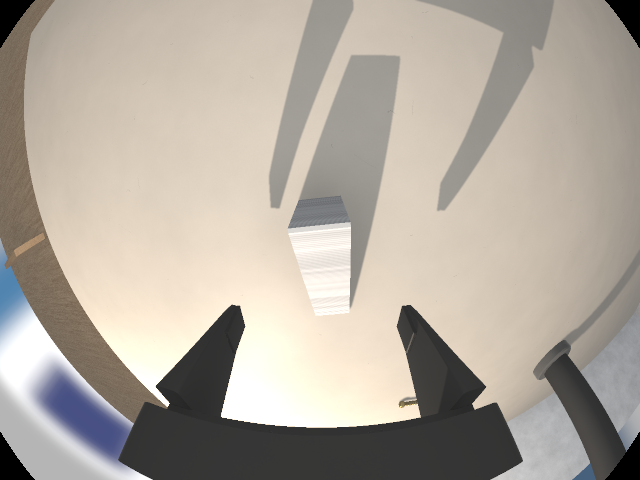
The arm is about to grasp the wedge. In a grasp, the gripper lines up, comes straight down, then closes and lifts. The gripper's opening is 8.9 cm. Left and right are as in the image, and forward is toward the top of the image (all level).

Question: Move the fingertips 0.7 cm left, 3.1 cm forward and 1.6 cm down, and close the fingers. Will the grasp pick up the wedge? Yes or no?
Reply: Yes
